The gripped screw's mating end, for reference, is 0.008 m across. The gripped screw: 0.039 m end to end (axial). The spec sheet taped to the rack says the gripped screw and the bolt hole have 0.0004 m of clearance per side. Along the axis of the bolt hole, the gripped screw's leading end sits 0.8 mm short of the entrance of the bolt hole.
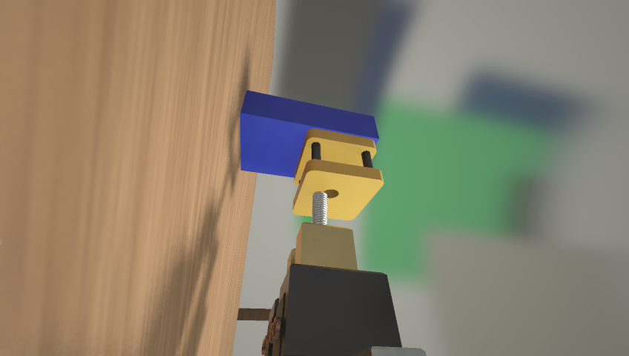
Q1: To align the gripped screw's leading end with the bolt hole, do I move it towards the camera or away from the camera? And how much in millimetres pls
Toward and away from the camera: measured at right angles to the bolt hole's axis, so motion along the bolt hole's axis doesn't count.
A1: Away, 0.8 mm
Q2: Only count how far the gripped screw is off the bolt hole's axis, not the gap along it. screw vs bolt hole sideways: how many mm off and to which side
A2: 5.7 mm, left
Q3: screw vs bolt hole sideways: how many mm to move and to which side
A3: 5.7 mm, right
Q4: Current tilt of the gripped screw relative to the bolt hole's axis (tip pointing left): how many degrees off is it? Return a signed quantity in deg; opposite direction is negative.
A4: -2.4
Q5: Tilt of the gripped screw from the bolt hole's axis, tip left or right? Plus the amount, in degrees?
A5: Right, 2.4 degrees
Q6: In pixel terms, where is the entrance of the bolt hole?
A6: (330,193)
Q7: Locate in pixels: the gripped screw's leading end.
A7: (319,194)
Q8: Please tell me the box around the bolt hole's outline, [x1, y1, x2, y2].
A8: [322, 189, 338, 198]
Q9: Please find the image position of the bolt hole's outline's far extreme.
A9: (330,198)
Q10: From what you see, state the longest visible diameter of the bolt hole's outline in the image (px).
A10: 16 px
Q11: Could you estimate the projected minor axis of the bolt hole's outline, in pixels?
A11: 9 px
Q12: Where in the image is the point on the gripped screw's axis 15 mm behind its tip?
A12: (319,221)
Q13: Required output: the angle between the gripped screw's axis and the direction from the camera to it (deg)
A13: 61.1 degrees
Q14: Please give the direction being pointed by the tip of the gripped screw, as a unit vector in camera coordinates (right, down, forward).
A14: [0.03, -0.84, 0.54]
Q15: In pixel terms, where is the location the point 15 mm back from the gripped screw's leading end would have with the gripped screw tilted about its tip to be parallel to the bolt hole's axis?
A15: (320,220)
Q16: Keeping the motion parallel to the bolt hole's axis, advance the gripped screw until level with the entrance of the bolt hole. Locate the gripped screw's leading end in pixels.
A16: (319,193)
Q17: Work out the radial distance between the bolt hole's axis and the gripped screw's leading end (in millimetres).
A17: 5.8 mm
